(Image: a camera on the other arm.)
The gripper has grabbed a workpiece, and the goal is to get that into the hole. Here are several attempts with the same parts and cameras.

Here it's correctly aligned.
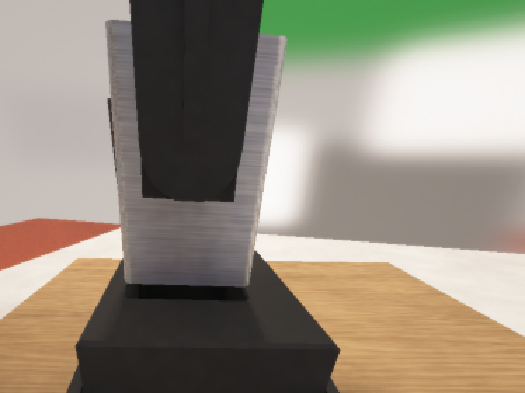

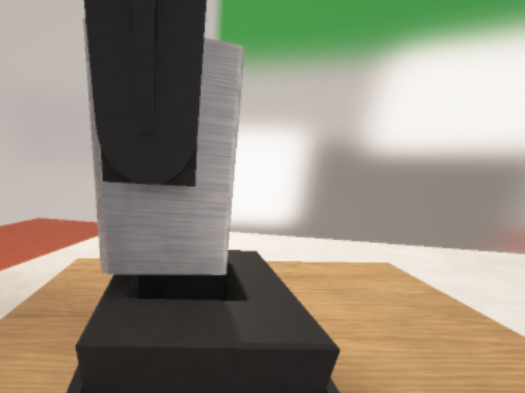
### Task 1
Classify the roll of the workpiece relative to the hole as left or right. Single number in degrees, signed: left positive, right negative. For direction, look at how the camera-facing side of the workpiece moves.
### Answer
-9

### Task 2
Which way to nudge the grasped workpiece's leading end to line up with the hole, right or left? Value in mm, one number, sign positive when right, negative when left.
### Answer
7.5

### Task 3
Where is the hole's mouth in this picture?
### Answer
(185,276)

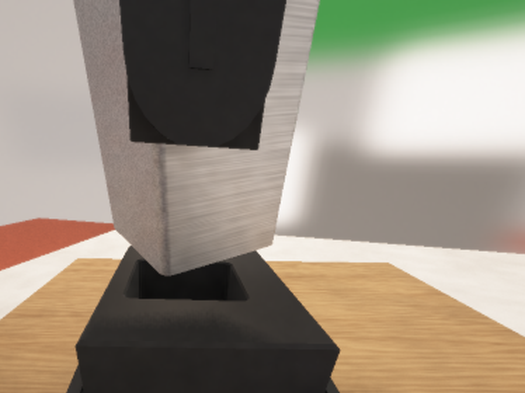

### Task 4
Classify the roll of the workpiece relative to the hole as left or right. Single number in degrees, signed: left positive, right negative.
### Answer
-29

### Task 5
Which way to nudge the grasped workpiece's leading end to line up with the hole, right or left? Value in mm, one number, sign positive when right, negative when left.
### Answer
-0.7

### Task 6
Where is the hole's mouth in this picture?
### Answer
(185,276)

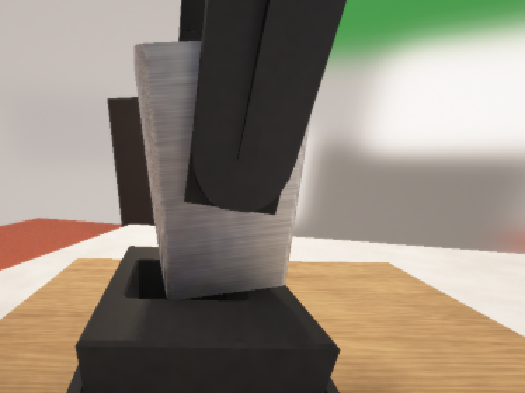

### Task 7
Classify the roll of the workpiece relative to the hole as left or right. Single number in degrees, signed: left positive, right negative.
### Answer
-6

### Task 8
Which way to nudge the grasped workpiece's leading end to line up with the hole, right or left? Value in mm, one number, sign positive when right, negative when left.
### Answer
-8.4

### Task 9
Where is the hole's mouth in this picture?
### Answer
(185,276)
